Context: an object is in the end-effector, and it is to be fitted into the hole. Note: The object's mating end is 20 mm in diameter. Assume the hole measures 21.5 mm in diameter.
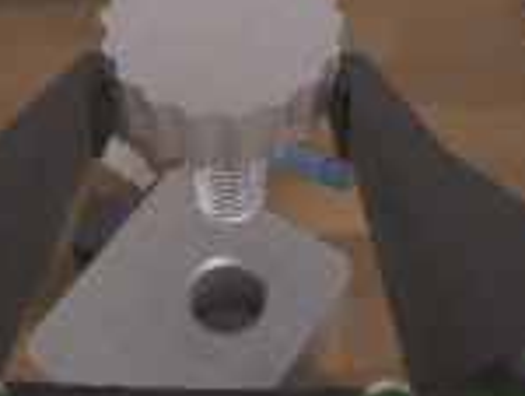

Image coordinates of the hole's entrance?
(226, 296)

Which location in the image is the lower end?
(227, 191)

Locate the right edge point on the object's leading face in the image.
(262, 189)

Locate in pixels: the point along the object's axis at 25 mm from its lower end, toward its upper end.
(225, 137)

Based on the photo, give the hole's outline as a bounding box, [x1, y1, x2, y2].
[189, 262, 264, 331]

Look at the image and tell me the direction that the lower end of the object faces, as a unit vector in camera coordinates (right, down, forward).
[0.00, 0.65, 0.76]

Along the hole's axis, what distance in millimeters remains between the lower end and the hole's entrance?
Can't tell exactly from this far: about 17 to 42 mm. A closer look would settle it.

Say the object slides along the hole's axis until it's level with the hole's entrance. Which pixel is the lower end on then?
(230, 249)

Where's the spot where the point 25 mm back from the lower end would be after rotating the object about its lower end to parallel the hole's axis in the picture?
(225, 137)

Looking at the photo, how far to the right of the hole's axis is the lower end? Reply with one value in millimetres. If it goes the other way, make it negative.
2

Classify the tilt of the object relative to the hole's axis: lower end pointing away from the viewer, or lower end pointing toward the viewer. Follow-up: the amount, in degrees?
0°

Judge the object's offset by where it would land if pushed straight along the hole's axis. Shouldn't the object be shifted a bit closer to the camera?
Yes

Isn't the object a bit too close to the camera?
No
